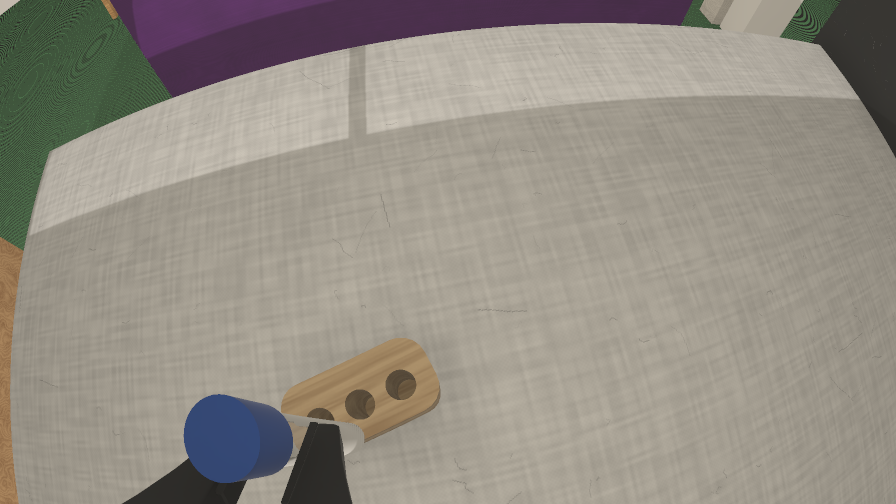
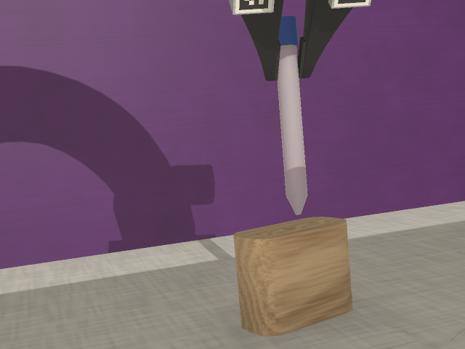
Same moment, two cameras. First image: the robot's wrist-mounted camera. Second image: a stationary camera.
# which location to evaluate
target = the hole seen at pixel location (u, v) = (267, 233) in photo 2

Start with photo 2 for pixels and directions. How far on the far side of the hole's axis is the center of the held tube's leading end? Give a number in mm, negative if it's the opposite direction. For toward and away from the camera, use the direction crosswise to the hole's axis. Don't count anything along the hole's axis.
-2

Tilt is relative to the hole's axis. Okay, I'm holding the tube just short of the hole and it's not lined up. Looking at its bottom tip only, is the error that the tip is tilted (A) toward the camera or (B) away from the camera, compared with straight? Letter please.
A

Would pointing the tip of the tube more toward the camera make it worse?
Yes
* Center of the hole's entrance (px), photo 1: (320, 422)
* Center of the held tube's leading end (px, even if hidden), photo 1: (354, 438)
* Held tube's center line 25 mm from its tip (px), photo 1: (337, 438)
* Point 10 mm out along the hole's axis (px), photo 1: (312, 422)
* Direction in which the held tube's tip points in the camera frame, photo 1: [-0.02, 0.42, 0.91]
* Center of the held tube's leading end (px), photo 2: (298, 214)
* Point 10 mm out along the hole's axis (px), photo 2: (265, 213)
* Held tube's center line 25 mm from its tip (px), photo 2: (294, 163)
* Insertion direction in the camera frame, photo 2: [0.09, 0.99, 0.08]
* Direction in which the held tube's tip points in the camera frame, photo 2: [0.08, 1.00, 0.05]
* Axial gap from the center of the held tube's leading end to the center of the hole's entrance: 8 mm
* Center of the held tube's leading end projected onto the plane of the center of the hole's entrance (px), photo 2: (299, 231)
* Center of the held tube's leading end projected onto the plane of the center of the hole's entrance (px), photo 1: (359, 437)

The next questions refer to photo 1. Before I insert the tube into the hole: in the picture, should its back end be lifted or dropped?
Dropped

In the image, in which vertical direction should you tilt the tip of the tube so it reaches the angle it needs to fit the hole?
Up

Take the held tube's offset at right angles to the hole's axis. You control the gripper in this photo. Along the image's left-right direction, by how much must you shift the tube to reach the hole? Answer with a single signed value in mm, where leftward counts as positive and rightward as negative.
+15 mm

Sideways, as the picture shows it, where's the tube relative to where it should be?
Too far right
